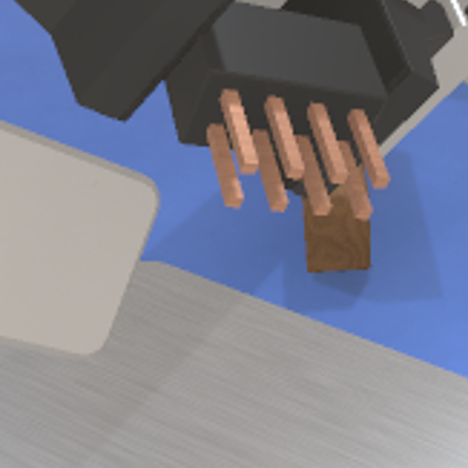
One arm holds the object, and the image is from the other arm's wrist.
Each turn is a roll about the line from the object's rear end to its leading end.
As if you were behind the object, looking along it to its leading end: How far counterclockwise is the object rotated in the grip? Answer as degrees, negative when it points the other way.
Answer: -19

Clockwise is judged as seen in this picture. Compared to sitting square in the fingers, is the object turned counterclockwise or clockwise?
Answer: Counterclockwise
